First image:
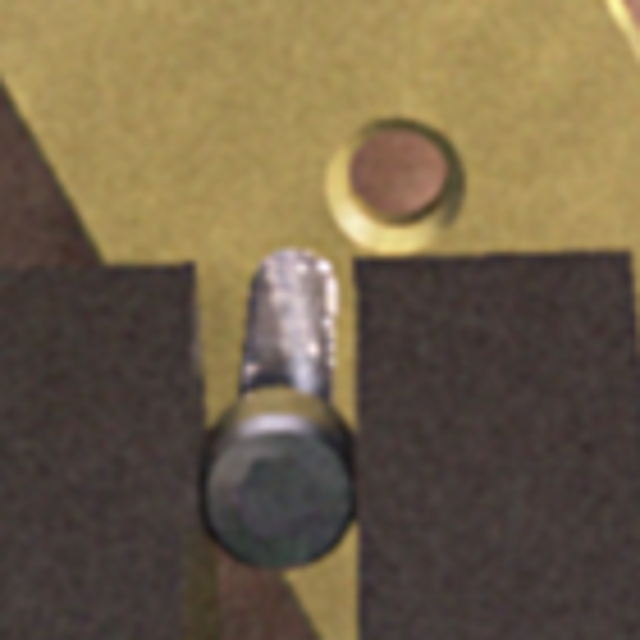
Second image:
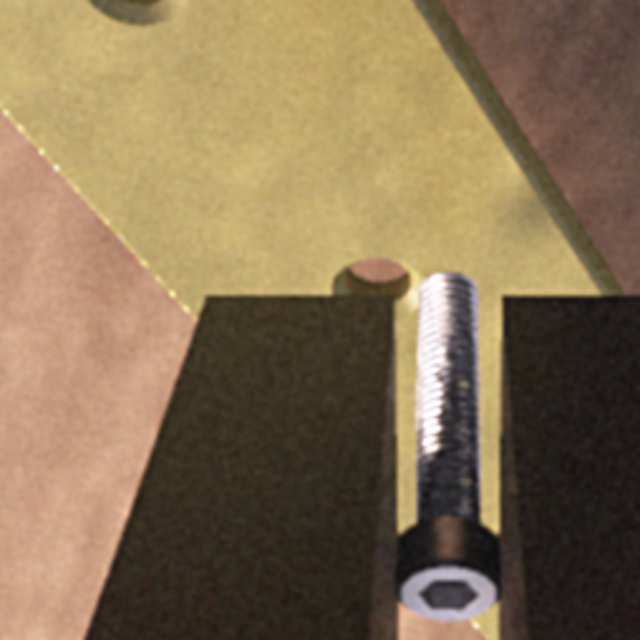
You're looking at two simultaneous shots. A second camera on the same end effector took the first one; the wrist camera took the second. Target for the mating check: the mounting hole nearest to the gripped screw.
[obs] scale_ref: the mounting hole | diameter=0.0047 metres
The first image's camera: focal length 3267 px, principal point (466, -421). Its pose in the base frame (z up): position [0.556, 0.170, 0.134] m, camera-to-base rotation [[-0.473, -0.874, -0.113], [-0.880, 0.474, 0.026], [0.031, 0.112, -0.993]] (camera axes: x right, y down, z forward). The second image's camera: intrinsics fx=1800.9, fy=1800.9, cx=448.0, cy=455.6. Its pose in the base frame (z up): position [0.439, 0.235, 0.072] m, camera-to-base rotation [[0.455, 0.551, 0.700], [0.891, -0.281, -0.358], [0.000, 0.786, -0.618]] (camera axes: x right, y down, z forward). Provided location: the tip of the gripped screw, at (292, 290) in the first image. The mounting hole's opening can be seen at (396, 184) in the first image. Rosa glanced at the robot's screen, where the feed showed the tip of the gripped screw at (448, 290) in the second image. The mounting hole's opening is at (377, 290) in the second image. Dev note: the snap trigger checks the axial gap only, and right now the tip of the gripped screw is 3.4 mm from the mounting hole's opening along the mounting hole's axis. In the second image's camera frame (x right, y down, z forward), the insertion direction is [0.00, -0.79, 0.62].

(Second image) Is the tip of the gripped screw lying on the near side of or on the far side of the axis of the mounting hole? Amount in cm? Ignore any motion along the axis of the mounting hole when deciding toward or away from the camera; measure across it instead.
0.4 cm to the near side
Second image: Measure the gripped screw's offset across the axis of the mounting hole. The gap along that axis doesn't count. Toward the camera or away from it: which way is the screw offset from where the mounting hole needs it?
Toward
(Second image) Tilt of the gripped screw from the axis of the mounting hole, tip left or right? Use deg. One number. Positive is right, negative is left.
0
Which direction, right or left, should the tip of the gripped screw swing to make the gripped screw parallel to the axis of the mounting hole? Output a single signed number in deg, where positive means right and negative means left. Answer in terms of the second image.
0
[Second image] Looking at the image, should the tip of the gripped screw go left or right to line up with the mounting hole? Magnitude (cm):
0.5 cm left
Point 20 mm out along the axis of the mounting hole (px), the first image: (401, 333)
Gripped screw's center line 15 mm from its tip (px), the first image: (284, 412)
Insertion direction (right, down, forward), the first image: [-0.03, -0.11, 0.99]
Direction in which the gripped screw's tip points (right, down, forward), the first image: [-0.03, -0.11, 0.99]
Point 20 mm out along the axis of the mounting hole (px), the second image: (369, 529)
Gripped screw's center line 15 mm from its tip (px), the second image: (448, 472)
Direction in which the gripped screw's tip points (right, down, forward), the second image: [0.00, -0.79, 0.62]
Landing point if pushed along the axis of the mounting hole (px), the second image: (448, 252)
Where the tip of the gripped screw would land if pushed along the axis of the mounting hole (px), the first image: (294, 265)
